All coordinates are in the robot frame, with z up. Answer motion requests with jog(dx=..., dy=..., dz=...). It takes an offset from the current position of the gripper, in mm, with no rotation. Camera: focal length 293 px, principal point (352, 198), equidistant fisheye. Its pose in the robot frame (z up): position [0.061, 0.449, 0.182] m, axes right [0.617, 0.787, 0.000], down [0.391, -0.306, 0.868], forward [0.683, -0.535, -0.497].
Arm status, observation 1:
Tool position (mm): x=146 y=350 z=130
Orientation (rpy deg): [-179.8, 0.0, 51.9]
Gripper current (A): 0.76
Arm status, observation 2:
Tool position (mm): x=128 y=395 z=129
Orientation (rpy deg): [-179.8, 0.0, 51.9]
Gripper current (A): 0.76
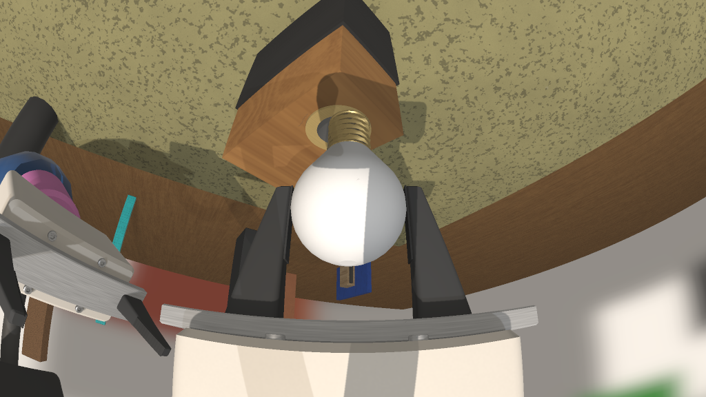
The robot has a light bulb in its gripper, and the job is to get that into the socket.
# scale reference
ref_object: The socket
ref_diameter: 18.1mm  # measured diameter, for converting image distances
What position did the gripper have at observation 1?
x=146 y=350 z=130
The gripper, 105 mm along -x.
jog(dx=-105, dy=0, dz=0)
